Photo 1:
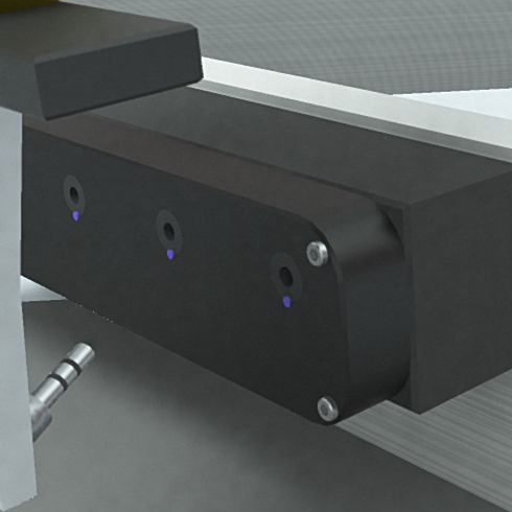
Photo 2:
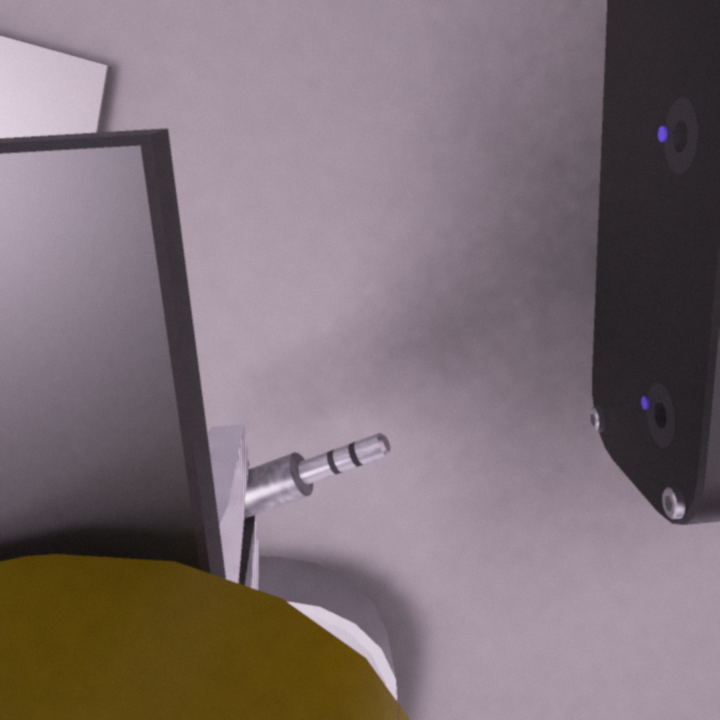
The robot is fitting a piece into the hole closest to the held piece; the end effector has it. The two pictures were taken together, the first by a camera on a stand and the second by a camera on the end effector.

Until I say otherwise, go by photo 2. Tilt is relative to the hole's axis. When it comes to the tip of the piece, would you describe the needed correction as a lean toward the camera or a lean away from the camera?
Away
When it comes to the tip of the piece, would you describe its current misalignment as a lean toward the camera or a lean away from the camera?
Toward
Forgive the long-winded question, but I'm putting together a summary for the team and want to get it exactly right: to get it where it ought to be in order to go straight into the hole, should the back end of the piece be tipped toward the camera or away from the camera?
Toward
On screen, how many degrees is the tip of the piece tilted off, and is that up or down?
14°, up
